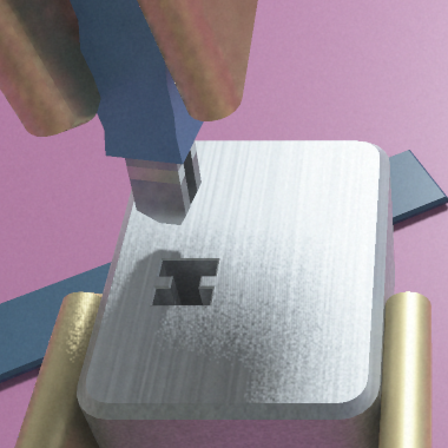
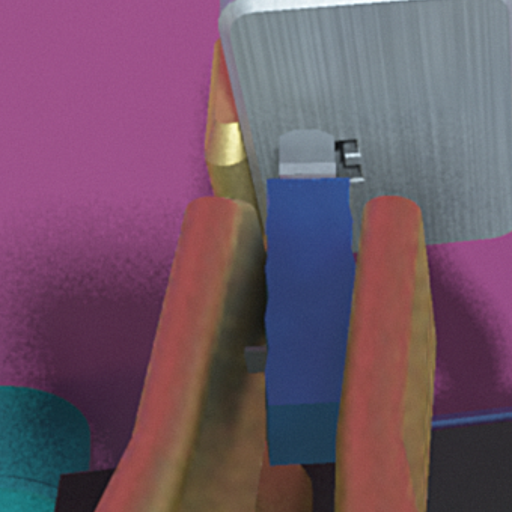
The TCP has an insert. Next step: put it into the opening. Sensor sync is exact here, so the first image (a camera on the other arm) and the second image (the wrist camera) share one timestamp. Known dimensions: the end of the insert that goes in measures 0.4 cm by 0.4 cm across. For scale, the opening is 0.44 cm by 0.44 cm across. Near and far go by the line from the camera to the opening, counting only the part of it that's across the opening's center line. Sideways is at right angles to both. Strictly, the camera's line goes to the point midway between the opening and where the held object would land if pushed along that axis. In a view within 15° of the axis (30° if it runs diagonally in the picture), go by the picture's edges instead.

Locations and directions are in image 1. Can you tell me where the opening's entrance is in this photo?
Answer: [185, 281]
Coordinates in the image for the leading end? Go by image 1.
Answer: [173, 216]
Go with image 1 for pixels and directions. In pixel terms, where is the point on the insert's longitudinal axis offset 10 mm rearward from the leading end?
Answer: [154, 117]
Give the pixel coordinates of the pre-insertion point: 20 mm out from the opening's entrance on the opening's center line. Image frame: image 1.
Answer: [130, 88]
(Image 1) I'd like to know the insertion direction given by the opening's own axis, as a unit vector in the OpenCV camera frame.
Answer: [0.00, 0.68, 0.73]
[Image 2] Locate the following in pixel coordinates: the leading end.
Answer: [306, 138]
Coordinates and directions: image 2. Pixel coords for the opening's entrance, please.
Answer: [331, 162]
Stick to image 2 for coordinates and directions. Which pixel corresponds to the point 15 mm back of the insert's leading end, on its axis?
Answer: [310, 274]
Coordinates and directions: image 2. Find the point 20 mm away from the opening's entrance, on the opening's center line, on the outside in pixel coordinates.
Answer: [335, 362]
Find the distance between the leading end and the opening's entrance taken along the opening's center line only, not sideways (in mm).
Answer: 2.1 mm
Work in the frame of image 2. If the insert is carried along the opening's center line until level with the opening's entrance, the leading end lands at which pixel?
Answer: [306, 119]
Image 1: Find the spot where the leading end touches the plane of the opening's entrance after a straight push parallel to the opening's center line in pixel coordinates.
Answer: [178, 234]
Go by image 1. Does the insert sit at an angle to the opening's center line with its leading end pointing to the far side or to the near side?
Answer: near side
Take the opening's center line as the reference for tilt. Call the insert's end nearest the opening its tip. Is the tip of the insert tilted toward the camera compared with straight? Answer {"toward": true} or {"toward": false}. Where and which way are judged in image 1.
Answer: {"toward": true}
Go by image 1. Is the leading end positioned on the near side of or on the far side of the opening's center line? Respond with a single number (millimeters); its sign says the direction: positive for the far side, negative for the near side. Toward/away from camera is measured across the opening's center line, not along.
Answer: +5.1
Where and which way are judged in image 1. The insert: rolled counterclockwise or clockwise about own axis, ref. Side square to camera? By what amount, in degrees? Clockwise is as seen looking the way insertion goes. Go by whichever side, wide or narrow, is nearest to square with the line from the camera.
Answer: clockwise, 25 degrees
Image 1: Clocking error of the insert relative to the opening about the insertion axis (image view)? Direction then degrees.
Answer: CW 8 deg
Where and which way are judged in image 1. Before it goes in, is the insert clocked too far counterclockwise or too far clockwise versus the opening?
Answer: clockwise
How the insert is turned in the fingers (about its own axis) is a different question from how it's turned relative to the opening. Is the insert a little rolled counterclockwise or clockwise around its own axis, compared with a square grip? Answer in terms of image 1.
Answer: clockwise
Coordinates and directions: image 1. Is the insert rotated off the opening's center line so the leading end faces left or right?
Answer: left
